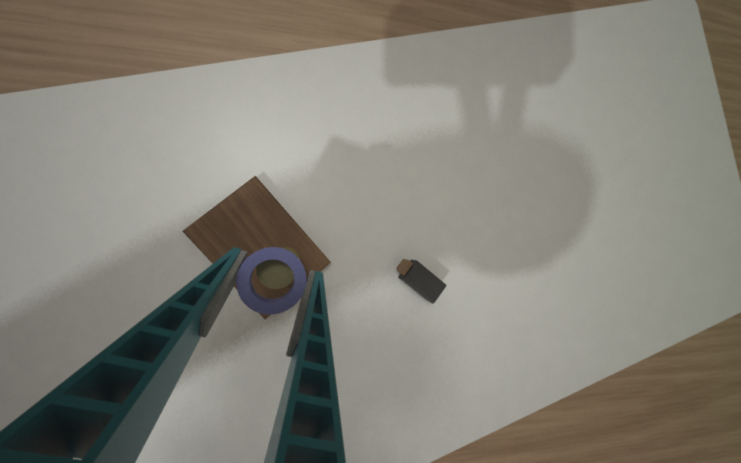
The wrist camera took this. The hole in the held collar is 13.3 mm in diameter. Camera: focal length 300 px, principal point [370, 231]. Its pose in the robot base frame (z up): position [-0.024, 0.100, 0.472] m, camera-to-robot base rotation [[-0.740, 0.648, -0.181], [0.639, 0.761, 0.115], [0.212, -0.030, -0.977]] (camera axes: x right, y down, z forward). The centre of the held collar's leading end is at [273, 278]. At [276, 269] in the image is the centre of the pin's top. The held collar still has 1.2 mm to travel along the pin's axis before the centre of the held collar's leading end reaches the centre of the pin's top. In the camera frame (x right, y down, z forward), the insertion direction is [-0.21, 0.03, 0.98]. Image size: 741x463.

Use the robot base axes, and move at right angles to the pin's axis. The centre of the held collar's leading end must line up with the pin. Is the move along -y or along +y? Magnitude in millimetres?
-y, 1 mm

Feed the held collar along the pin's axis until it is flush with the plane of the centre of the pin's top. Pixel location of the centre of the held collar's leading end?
[273, 277]

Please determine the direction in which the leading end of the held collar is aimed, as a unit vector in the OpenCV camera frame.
[-0.26, 0.01, 0.97]

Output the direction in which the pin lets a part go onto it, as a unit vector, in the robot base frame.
[0.00, 0.00, -1.00]

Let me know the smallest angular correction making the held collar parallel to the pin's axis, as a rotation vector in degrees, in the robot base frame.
[3, 1, 0]

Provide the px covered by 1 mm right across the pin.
3.1

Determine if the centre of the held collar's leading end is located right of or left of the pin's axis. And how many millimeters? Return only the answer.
Left, 1 mm

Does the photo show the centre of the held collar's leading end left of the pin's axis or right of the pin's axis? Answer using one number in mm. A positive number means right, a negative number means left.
-1

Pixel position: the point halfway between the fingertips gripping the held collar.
[277, 267]

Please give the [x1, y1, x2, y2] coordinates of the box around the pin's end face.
[256, 250, 296, 289]

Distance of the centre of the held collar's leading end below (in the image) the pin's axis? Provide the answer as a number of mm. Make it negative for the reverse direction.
3

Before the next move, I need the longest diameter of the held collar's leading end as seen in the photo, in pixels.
67 px

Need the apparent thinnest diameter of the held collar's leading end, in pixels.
62 px

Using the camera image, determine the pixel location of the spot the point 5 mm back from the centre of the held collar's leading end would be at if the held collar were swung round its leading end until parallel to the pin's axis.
[271, 280]

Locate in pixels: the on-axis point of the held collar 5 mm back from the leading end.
[272, 280]

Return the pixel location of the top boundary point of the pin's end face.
[276, 250]
